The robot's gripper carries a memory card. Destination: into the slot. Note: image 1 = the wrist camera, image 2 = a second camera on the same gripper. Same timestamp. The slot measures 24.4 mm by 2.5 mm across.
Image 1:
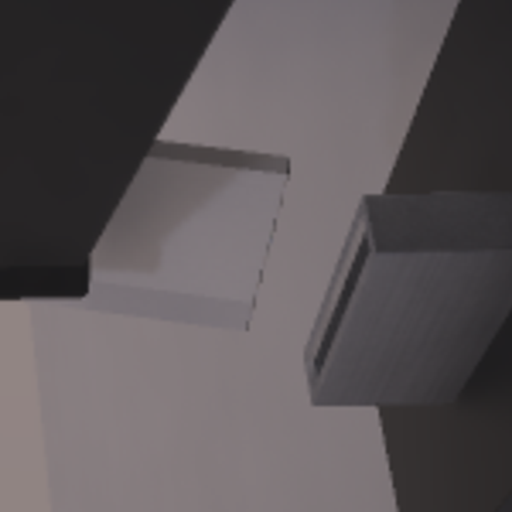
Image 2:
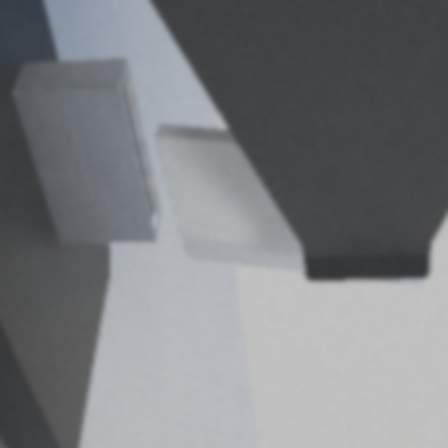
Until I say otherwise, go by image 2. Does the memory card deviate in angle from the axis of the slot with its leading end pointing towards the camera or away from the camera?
Away
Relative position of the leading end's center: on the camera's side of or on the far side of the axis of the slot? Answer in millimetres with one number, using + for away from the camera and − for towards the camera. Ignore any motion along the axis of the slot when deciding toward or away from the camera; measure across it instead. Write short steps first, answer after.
Image 2: leading end at (174, 195), slot at (141, 154)
Image 1: leading end at (267, 250), slot at (335, 310)
Let g be the gap along the axis, d the offset away from image 2's camera, and s the offset downward in image 2
s ≈ 5.4 mm
In image 2 it looks 4.0 mm out along the axis: 0.98 g + 0.22 d = 4.0
In image 1 it looks -5.7 mm across the axis (down is positive): 0.97 d - 0.23 s = -5.7
Solving: g = 5.1 mm, d = -4.6 mm
Final answer: -4.6
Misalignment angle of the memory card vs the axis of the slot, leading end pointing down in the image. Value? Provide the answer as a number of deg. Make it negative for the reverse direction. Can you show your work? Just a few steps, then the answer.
Leading end at (174, 195)
10 mm back along its center line: (249, 203)
If it were straight, that would be at (252, 193)
The difference has a component of 9.7 px down in the image
At about 7.98 px/mm, that's 9.7 / 7.98 = 1.2 mm
Its tail end leans asin(1.2 / 10) = 7° that way, so its leading end points up in the image
Final answer: -7
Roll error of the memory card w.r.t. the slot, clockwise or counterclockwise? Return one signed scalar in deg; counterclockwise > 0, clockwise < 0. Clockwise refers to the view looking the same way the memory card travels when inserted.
+5
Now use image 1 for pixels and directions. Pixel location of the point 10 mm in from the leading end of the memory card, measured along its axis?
(160, 236)
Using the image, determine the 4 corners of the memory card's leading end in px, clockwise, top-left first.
(290, 156), (289, 174), (247, 331), (248, 314)
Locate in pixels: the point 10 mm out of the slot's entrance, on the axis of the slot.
(225, 312)
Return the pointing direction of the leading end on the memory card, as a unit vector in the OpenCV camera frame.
[0.99, 0.13, -0.08]
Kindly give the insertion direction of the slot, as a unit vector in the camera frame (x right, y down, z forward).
[1.00, -0.02, 0.02]
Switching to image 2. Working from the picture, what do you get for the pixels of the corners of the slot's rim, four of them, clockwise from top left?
(127, 75), (157, 212), (155, 225), (124, 88)
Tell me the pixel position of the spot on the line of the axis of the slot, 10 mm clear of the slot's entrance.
(216, 152)
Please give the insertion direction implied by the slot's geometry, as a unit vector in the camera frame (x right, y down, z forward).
[-1.00, 0.02, -0.02]
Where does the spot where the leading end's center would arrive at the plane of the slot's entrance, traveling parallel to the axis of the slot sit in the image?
(135, 196)
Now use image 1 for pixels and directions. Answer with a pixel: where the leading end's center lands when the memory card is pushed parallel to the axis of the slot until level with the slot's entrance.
(321, 249)
